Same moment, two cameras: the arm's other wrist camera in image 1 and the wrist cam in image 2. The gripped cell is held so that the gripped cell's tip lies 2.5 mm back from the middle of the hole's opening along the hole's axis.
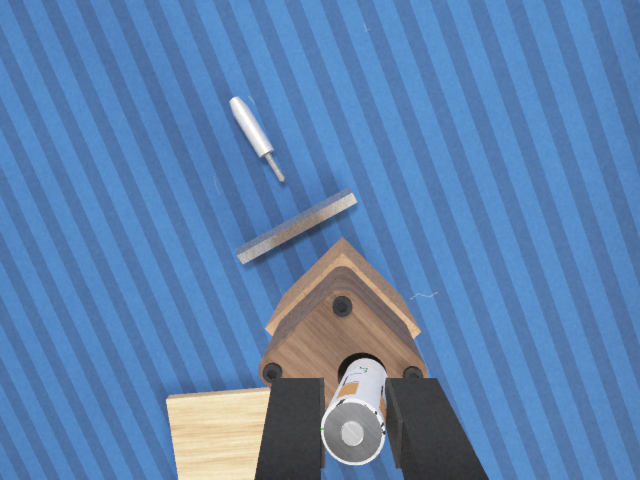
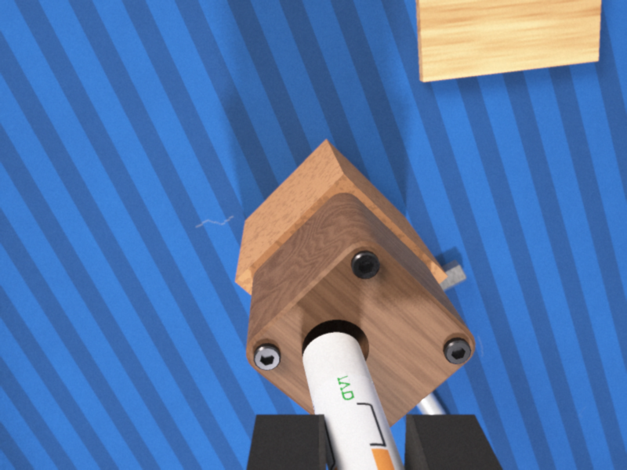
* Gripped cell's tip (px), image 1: (366, 380)
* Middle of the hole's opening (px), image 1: (362, 376)
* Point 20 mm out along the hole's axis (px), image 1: (365, 405)
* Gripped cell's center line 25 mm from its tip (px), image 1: (360, 400)
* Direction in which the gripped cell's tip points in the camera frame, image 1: [0.17, 0.08, 0.98]
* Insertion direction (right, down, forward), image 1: [0.06, -0.12, 0.99]
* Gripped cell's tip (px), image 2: (331, 354)
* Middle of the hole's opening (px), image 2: (335, 350)
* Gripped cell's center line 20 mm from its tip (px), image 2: (350, 417)
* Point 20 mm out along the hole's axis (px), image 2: (344, 397)
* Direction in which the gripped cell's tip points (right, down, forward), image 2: [-0.17, -0.49, 0.85]
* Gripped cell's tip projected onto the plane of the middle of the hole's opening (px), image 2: (330, 349)
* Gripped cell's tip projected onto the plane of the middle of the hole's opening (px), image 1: (365, 376)
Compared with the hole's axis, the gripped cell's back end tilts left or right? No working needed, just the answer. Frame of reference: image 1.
Left
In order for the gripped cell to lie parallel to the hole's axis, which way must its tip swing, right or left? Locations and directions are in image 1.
Left
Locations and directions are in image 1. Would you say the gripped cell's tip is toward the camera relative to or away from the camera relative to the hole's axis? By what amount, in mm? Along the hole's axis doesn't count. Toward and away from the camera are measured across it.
0.3 mm away
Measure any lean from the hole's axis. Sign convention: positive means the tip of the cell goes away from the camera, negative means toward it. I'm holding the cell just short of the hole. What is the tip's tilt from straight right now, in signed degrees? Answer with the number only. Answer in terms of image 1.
12
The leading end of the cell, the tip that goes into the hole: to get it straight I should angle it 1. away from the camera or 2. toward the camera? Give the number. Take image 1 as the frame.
2
